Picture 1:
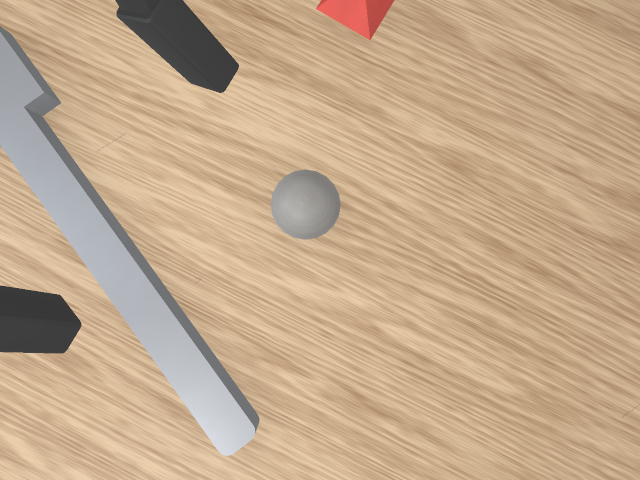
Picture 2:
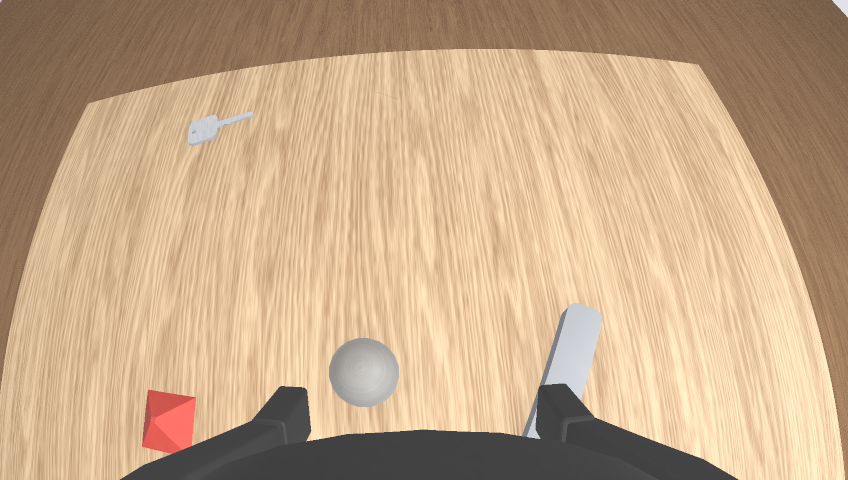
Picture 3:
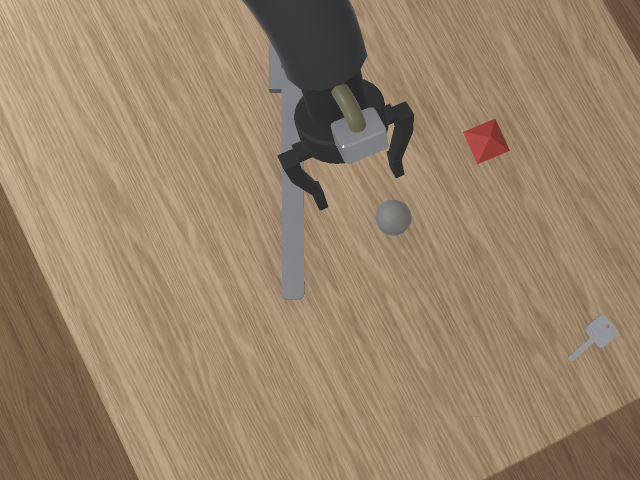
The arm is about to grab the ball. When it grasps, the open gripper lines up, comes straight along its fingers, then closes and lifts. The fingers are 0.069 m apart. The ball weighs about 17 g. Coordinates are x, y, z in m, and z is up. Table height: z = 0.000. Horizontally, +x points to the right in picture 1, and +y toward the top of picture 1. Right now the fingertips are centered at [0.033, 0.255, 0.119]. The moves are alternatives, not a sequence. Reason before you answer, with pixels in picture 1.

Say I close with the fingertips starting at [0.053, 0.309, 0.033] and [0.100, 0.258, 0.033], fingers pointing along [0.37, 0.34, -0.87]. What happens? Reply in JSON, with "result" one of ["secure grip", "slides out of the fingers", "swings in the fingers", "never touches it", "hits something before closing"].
Open fingertips: [264, 121] and [355, 219]
Their height above the table: 0.033 m
Way in: clear.
The fingers overlap it by 0.009 m from their tips.
They meet a corner or a slope.
That's too steep for friction to hold.
Answer: {"result": "slides out of the fingers"}

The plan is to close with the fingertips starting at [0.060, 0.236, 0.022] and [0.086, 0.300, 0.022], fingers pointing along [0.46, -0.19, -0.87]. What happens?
Open fingertips: [278, 262] and [326, 145]
Their height above the table: 0.022 m
Way in: clear.
The fingers overlap it by 0.016 m from their tips.
Width at the pads: 0.036 m
Once gripped, the pads press on it about 15° from head-on.
Weight: about 17 g
Center of mass: [305, 204]
The pads can hold that.
Answer: It's held firmly, and lifts cleanly.

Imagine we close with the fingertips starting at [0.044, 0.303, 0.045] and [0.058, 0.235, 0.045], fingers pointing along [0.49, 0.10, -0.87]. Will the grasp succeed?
Open fingertips: [241, 125] and [268, 265]
Their height above the table: 0.045 m
Way in: clear.
Between the pads: nothing. They close 0.015 m short of it.
Answer: No

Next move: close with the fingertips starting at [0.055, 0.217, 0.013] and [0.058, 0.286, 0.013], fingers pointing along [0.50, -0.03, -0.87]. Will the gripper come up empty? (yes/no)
Open fingertips: [271, 297] and [278, 175]
Their height above the table: 0.013 m
Way in: clear.
The fingers overlap it by 0.012 m from their tips.
They only catch its edge, so the first finger pushes it aside.
Answer: yes
